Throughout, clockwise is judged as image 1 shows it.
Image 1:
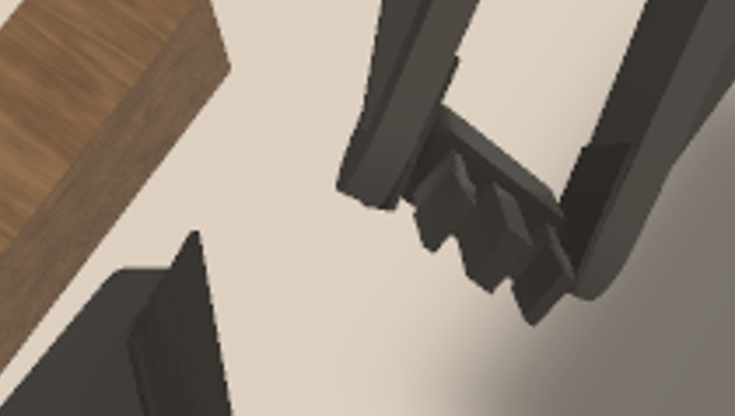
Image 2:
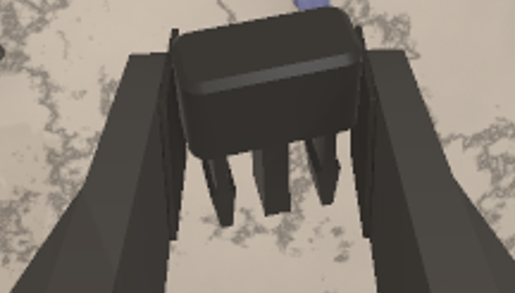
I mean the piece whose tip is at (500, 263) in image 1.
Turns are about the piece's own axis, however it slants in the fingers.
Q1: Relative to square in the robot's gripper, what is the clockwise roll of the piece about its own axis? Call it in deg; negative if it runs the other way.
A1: +13.1
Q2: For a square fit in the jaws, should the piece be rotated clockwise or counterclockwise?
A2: Counterclockwise
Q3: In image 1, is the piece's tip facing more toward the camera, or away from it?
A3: Toward
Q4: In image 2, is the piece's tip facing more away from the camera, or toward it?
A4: Away
